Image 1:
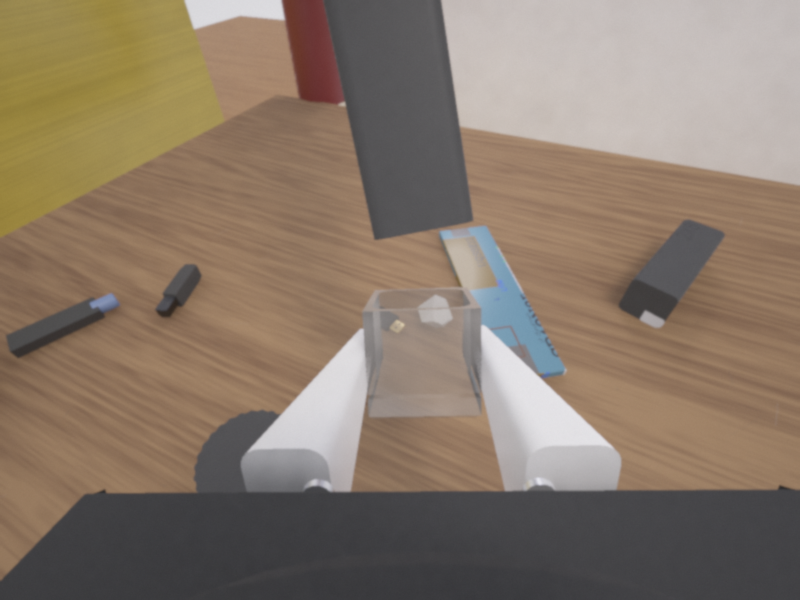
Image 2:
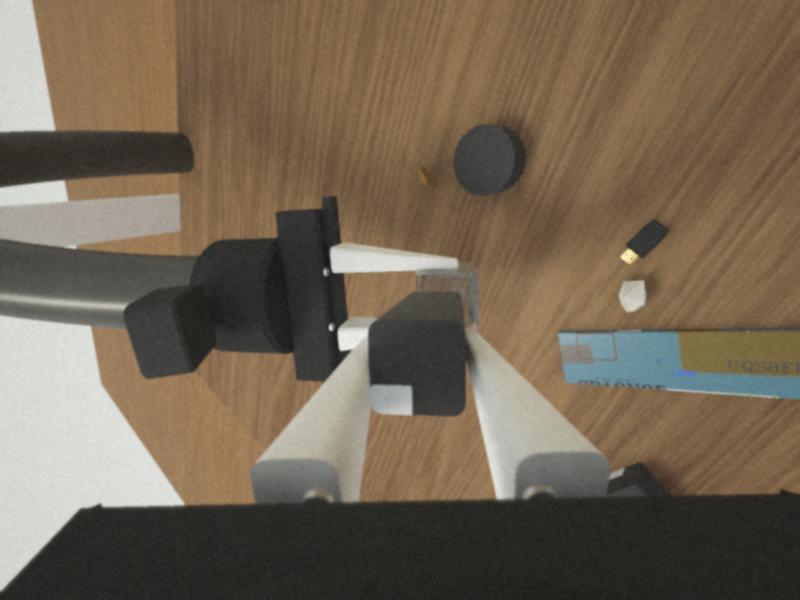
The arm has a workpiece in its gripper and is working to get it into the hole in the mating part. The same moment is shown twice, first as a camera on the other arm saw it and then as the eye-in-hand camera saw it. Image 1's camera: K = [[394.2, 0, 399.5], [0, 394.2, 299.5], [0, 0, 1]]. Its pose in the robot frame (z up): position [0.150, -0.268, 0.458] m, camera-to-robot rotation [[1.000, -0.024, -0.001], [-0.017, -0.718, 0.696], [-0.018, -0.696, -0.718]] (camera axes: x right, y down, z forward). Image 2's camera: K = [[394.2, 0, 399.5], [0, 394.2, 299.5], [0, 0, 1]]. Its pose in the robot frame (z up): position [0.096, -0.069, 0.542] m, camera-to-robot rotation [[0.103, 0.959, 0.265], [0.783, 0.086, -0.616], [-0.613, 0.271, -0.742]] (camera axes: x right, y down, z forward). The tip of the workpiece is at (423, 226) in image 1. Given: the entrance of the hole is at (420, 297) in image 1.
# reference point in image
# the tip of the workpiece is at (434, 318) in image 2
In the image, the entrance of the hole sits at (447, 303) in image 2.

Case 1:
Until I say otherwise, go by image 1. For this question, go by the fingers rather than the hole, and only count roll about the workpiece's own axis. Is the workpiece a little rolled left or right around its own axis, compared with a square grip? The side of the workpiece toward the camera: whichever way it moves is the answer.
Left
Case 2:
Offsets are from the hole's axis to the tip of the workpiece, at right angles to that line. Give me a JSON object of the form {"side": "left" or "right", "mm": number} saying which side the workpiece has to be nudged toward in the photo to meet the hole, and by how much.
{"side": "left", "mm": 1.3}
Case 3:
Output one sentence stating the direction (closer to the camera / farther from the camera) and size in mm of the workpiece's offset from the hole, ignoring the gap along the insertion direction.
The workpiece is 7.5 mm closer to the camera.
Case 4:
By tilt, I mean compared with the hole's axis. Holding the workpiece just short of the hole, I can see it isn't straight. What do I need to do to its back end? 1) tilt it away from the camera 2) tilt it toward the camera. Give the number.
1
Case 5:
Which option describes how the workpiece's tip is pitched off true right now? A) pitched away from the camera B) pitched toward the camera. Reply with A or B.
A
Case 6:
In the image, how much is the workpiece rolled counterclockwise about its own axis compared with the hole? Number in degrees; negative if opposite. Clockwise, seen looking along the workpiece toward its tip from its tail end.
-1
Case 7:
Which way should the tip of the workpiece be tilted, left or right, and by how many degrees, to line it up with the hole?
Left, 9 degrees
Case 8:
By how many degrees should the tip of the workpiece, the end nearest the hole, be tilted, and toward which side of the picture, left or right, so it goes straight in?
9° to the left
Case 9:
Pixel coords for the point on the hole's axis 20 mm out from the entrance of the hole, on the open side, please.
(418, 234)
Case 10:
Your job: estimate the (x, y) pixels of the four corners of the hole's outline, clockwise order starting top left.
(380, 291), (461, 288), (472, 306), (370, 309)
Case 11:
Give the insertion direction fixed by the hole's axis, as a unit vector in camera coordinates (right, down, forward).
[0.04, 0.98, 0.20]
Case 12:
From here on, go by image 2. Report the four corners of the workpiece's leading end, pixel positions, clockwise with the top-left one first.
(406, 291), (461, 291), (461, 346), (407, 345)
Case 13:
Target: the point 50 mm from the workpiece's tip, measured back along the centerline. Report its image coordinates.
(426, 340)
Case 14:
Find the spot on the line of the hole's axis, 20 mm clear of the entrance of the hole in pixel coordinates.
(449, 314)
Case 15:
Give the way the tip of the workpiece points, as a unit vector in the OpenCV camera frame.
[0.14, -0.11, 0.98]
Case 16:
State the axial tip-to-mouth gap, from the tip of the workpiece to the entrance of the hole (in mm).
22.4 mm
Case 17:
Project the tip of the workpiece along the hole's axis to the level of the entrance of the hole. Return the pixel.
(433, 306)
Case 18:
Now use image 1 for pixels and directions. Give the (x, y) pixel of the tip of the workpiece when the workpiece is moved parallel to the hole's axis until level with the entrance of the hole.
(425, 302)
